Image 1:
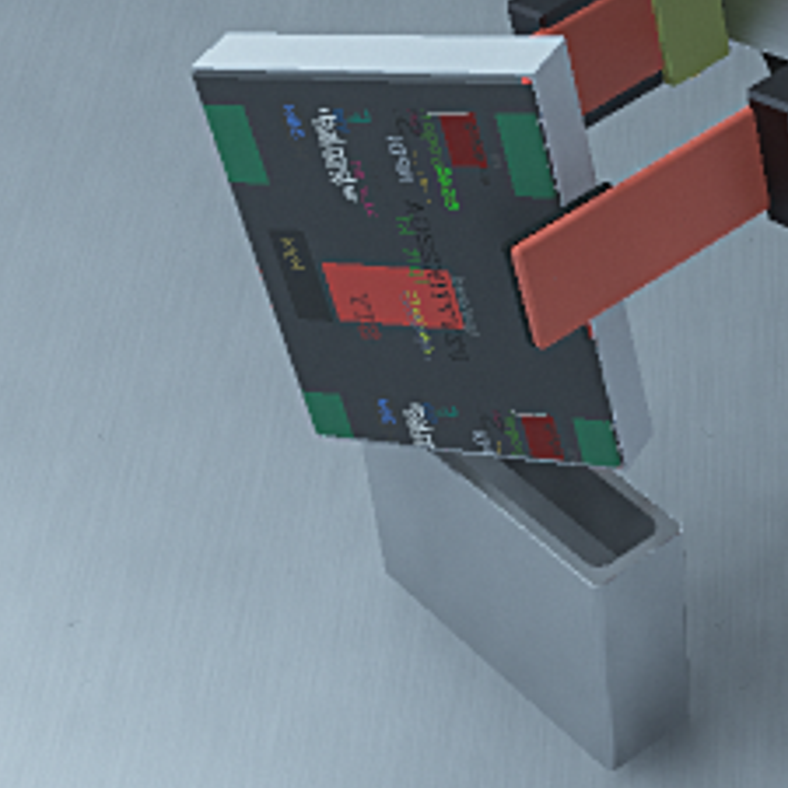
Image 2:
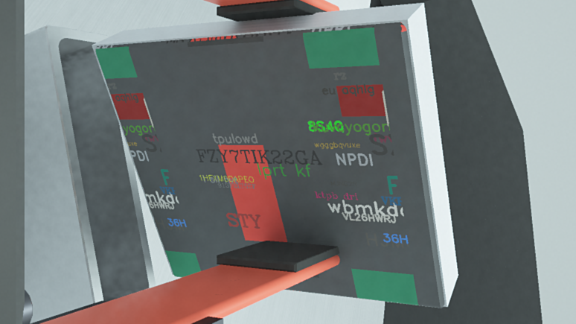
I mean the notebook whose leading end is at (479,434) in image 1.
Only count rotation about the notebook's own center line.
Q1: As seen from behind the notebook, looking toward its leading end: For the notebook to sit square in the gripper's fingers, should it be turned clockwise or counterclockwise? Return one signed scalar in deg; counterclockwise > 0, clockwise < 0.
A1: -26
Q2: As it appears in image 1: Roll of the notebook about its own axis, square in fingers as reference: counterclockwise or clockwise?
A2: counterclockwise
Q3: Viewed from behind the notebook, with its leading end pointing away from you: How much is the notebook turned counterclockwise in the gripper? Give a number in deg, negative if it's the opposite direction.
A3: 26
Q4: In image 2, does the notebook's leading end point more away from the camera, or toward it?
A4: away
